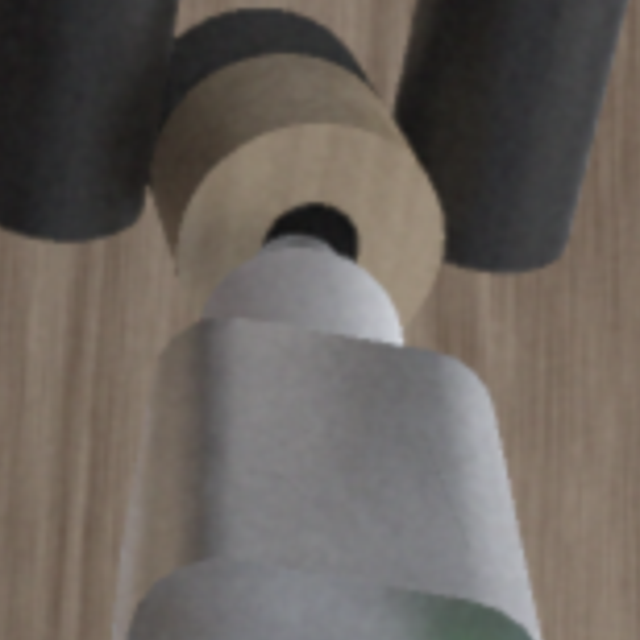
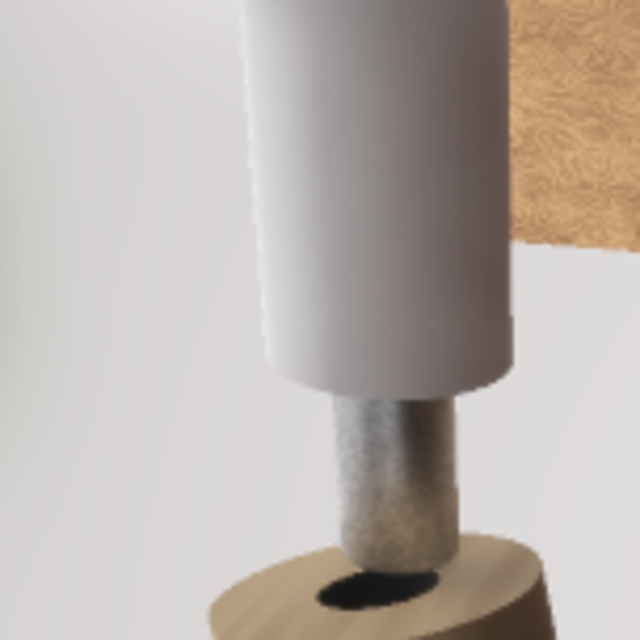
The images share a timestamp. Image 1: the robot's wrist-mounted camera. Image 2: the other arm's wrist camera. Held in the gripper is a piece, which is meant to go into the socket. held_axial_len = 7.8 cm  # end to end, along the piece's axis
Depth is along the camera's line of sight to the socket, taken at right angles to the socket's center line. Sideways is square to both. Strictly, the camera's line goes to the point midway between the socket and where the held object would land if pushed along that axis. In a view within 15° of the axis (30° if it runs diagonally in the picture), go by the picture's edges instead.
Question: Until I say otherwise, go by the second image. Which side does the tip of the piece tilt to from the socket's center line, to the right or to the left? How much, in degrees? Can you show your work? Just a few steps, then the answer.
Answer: Tip at [400, 550]
20 mm back along its center line: [385, 198]
If it were straight, that would be at [319, 186]
The difference has a component of 60.5 px to the right
At about 20.75 px/mm, that's 60.5 / 20.75 = 2.9 mm
Its back end leans asin(2.9 / 20) = 8° that way, so its tip points to the left
=> left, 8°
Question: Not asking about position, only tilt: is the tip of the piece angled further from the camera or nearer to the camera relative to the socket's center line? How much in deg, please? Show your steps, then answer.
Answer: If it were straight, the piece would be seen about 72° from end-on
It's seen about 63° from end-on
Its back end leans 72 - 63 = 9° nearer to the camera, so its tip points further from the camera
=> further, 9°
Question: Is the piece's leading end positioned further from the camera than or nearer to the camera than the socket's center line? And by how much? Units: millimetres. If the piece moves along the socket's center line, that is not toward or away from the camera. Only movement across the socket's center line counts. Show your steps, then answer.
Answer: The second image: tip at [400, 550], socket at [378, 587]
The first image: tip at [296, 279], socket at [311, 248]
Let g be the gap along the axis, d the offset away from the second image's camera, and s the offset to the right in the second image
s ≈ 1.5 mm
In the second image it looks 1.8 mm out along the axis: 0.94 g + 0.33 d = 1.8
In the first image it looks 1.4 mm out along the axis: 0.47 g + 0.87 d - 0.16 s = 1.4
Solving: g = 1.5 mm, d = 1.0 mm
=> further, 1.0 mm
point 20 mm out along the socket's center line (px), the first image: [379, 397]
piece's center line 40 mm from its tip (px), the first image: [307, 559]
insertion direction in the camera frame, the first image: [-0.13, -0.32, 0.94]
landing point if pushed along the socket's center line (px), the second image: [406, 576]
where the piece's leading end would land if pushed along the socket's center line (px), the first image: [291, 269]
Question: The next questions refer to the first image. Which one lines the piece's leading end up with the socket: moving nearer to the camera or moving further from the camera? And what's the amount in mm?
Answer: nearer, 0.8 mm
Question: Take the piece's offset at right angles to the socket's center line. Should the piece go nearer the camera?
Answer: Yes
